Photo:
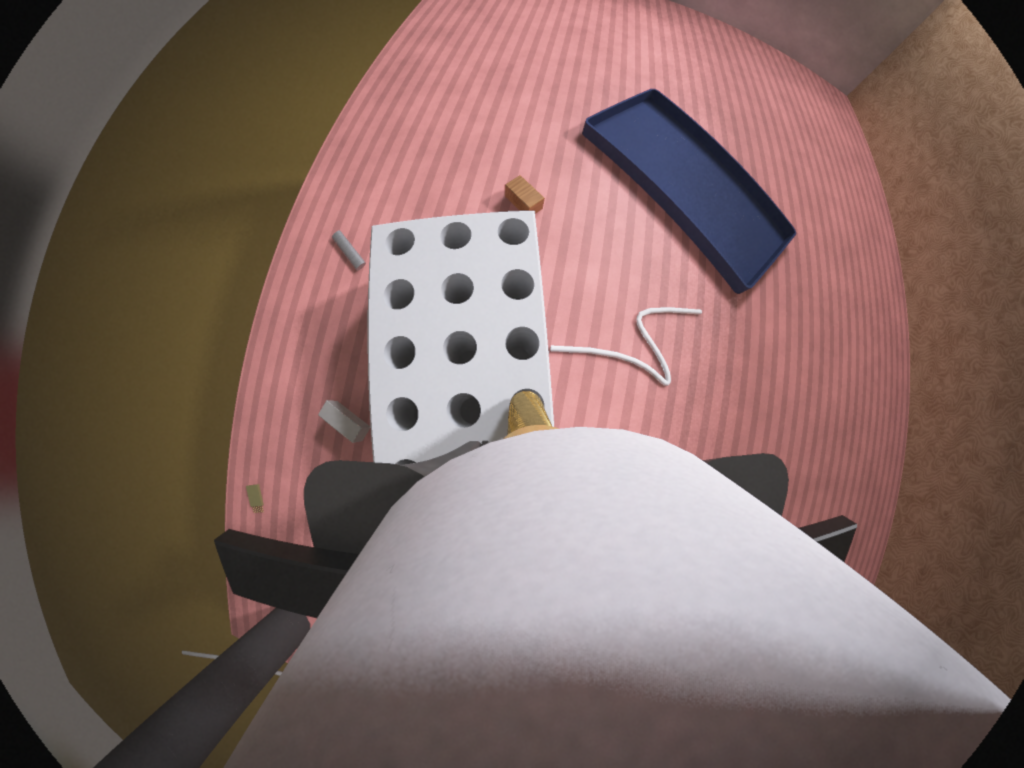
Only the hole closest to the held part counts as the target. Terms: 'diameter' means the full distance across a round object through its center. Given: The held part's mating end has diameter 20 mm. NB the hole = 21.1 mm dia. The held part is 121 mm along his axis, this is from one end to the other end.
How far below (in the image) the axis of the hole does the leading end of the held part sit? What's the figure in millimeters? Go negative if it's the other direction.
+1
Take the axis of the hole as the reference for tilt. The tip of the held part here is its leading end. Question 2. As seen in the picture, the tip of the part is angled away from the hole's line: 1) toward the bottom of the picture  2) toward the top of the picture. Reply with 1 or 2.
2
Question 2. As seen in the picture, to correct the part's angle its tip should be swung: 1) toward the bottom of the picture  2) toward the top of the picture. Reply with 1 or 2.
1
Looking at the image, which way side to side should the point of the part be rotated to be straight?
Left
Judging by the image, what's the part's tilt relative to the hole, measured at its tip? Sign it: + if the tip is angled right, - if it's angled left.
2°
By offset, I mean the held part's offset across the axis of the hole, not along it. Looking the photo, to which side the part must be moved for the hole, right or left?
Right
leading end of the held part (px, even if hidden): (525, 407)
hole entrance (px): (527, 405)
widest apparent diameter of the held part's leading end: 31 px
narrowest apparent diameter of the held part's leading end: 30 px
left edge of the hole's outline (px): (509, 405)
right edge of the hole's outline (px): (544, 405)
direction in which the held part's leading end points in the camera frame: [0.00, -0.13, 0.99]
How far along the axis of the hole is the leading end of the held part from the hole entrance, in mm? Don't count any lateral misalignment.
Unclear when looking along the axis: roughly 0 to 20 mm. A look from the side would help.
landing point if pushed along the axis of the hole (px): (525, 407)
